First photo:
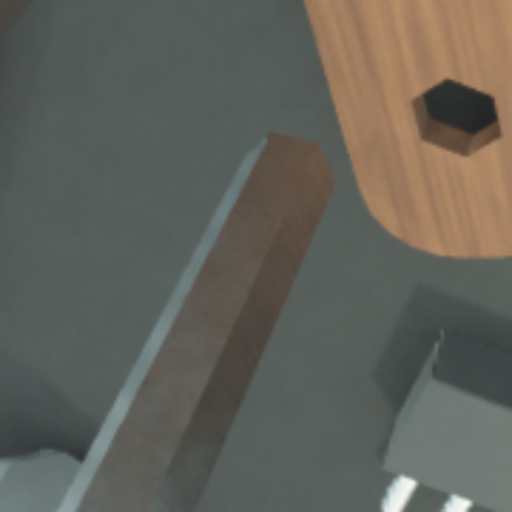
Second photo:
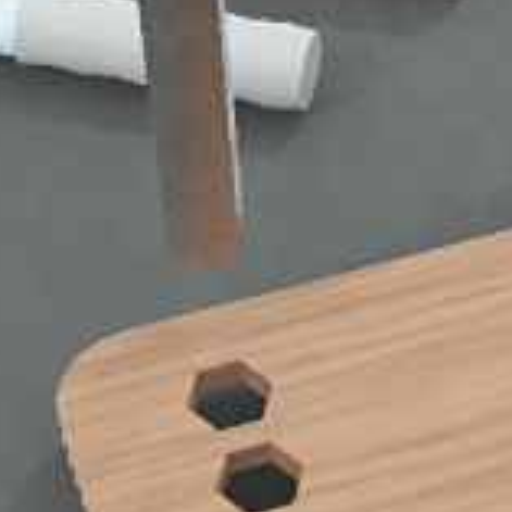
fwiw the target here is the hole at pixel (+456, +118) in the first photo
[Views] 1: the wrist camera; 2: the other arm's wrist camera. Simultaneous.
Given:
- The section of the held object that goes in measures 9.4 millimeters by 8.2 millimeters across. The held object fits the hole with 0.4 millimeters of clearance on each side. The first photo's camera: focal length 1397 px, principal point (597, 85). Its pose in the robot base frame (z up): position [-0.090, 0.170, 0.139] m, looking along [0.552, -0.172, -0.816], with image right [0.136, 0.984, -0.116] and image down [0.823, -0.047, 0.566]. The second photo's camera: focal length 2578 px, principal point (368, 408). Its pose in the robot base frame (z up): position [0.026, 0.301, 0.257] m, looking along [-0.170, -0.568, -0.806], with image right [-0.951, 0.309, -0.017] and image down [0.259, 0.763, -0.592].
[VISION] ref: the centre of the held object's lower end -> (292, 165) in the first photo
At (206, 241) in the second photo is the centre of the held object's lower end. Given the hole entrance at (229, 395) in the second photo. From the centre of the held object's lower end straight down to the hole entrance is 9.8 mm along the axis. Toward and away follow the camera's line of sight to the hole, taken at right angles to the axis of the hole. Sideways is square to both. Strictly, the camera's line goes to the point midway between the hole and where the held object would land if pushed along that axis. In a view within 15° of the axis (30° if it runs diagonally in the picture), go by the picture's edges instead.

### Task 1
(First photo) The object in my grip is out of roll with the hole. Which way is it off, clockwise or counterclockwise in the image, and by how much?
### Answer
Counterclockwise, by 9°.

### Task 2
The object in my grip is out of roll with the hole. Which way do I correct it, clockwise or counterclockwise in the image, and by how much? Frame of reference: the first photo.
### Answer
Clockwise, by 9°.

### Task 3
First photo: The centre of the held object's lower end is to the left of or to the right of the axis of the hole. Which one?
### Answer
Left

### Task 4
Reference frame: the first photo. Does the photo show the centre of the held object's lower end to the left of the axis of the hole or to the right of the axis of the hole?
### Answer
Left
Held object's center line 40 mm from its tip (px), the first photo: (138, 487)
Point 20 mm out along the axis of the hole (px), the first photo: (414, 244)
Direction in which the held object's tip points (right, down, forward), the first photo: [0.12, -0.57, 0.82]
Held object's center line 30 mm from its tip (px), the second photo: (187, 55)
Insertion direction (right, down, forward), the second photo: [0.02, 0.59, 0.81]
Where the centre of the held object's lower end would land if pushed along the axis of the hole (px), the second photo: (212, 296)
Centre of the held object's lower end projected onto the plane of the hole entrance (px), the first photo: (320, 108)
